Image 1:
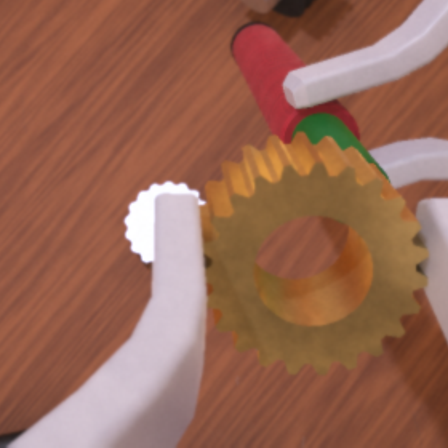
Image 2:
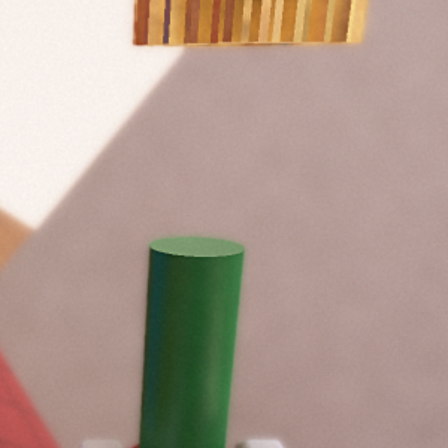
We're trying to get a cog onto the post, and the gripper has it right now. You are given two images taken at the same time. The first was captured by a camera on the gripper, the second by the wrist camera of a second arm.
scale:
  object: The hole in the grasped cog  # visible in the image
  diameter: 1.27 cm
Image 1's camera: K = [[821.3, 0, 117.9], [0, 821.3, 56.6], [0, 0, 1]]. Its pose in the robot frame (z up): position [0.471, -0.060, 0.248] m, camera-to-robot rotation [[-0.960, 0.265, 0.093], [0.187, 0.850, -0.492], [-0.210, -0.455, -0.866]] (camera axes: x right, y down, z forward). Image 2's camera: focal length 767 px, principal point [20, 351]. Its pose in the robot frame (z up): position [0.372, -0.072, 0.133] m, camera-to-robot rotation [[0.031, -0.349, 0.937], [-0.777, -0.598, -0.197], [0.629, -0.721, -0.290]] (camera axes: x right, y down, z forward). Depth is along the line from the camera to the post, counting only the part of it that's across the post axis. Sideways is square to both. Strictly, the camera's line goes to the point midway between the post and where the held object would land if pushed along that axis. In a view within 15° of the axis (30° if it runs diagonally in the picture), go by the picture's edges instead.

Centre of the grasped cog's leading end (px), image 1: [295, 230]
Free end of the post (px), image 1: [356, 192]
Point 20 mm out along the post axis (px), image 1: [395, 249]
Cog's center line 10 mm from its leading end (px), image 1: [310, 266]
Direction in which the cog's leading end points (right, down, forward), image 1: [0.04, -0.19, 0.98]
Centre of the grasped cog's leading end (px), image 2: [243, 45]
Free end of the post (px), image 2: [196, 245]
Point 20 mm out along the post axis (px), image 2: [211, 44]
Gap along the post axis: 20.2 mm
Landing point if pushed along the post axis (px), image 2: [227, 225]
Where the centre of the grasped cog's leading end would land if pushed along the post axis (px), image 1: [272, 175]
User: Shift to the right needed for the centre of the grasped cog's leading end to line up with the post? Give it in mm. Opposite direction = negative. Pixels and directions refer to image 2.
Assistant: -3.2
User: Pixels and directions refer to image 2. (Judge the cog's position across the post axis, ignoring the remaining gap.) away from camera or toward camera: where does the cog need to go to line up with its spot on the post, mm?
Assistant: toward camera, 12.0 mm
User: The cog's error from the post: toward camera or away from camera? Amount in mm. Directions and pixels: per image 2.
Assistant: Away from camera, 12.0 mm.
